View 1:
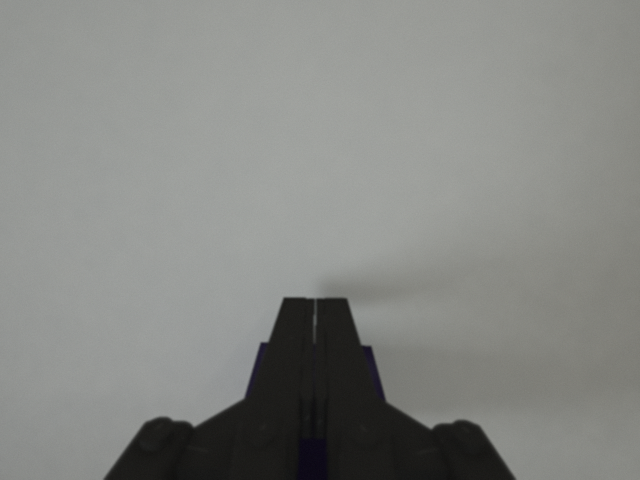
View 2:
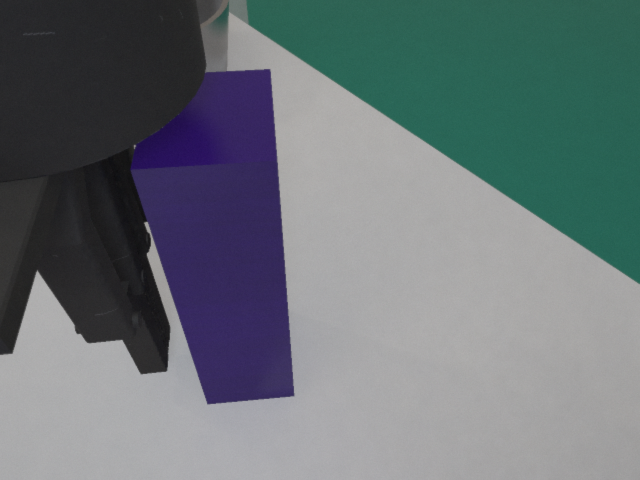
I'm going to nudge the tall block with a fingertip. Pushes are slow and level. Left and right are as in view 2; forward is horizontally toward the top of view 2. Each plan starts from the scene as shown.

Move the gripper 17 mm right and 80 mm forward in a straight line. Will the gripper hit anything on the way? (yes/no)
yes

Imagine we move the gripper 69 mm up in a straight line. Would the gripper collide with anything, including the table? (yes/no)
no

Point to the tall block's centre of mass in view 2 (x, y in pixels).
(234, 262)
